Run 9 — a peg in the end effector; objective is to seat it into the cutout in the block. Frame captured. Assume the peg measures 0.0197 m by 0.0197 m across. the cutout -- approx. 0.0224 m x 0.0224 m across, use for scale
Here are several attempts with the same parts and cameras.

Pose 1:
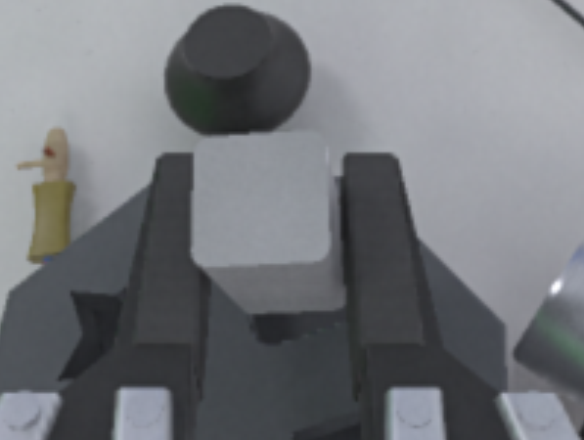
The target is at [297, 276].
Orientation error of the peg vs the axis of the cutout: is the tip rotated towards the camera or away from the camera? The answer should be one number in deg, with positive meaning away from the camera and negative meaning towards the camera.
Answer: +5
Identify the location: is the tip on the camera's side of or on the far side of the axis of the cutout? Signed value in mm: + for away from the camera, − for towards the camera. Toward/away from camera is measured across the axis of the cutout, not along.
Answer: 0
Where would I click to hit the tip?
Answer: [291, 257]
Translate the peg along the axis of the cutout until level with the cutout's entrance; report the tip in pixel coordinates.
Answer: [297, 276]

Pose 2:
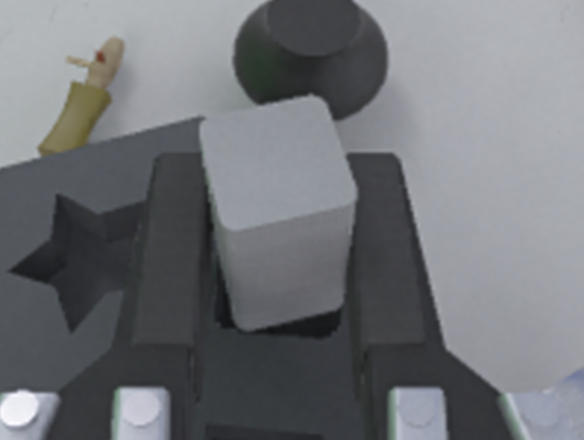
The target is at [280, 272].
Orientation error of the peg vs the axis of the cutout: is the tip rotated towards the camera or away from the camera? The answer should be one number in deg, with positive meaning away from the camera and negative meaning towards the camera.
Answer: -5
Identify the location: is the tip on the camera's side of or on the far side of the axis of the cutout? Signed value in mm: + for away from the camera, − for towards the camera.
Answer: 0
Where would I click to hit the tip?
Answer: [278, 269]
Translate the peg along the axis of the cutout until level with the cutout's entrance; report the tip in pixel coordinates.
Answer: [278, 272]

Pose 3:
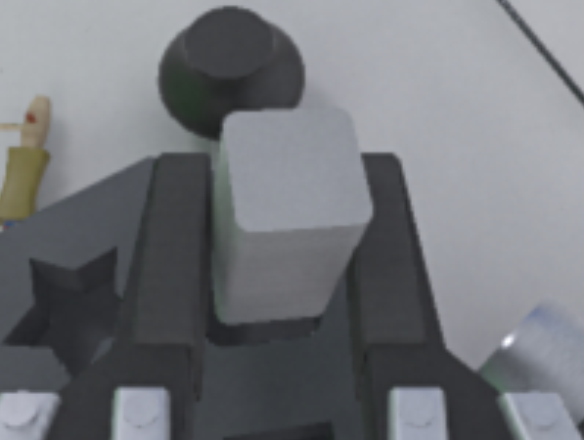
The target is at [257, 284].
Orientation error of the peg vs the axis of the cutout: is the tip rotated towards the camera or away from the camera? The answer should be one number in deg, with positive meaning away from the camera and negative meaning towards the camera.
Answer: -2
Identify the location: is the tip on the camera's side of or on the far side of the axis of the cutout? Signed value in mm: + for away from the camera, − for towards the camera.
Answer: -2
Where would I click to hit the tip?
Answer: [265, 267]
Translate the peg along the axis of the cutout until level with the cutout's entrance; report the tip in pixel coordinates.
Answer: [266, 292]

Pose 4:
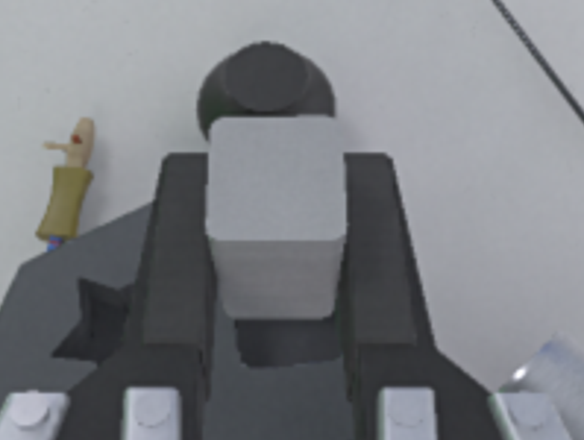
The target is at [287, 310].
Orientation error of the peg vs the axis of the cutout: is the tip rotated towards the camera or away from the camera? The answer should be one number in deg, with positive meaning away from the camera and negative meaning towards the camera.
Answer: +1
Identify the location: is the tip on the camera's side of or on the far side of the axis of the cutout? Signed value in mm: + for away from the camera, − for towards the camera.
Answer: 0
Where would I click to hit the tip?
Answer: [278, 264]
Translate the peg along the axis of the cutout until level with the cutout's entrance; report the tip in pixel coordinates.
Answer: [277, 311]

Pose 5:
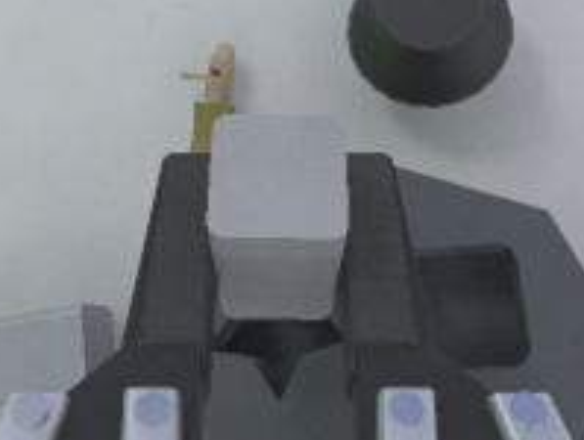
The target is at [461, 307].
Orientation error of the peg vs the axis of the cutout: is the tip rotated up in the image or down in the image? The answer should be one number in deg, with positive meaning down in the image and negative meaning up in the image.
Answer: +15
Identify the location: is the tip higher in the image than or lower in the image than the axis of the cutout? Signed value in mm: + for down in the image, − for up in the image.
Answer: -7
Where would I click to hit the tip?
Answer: [277, 265]
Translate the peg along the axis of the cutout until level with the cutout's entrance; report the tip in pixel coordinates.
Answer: [286, 271]

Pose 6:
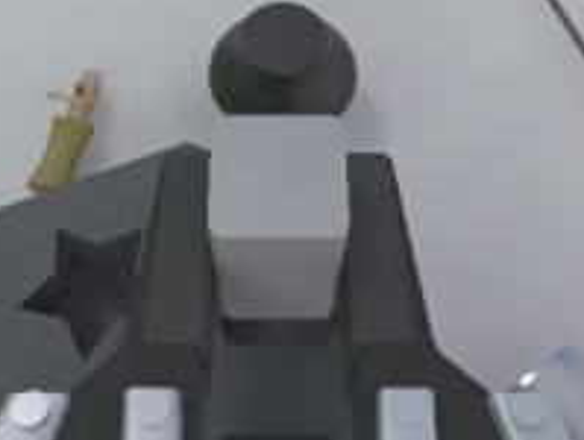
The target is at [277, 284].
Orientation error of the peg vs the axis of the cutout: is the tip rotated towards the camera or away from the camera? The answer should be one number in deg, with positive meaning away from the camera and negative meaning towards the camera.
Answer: 0
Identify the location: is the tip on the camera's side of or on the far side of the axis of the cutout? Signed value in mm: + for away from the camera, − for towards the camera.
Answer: 0
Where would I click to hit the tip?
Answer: [277, 265]
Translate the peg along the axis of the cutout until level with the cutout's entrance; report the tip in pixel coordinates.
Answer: [277, 284]
